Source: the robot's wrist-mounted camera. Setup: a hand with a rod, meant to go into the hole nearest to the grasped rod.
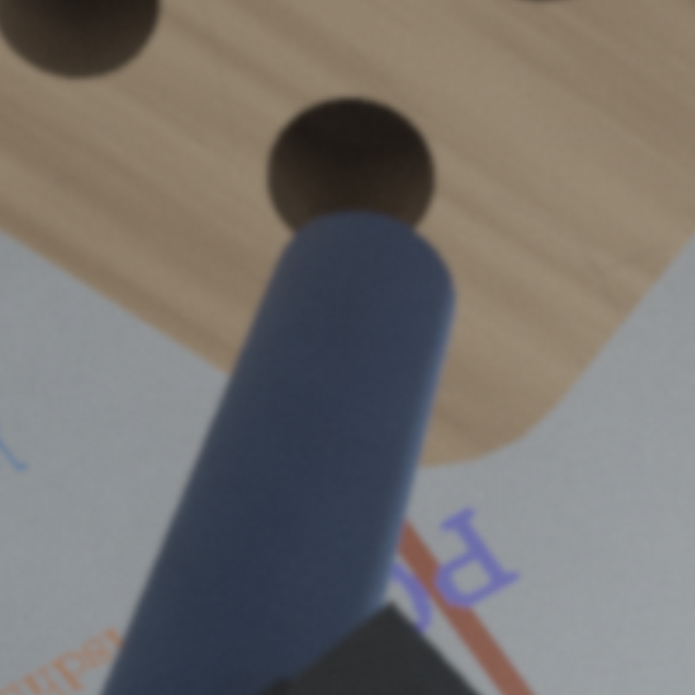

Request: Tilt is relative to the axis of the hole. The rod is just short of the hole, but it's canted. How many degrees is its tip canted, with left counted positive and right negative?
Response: -7°
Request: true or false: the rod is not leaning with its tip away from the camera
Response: true
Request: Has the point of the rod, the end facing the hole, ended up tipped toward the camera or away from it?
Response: Toward the camera
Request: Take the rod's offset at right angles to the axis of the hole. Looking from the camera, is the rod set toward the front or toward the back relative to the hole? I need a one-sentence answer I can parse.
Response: It is set toward the front.
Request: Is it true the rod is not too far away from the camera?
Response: Yes
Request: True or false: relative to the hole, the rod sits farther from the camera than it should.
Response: False
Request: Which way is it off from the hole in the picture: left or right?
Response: Right
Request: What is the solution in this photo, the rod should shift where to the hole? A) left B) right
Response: A
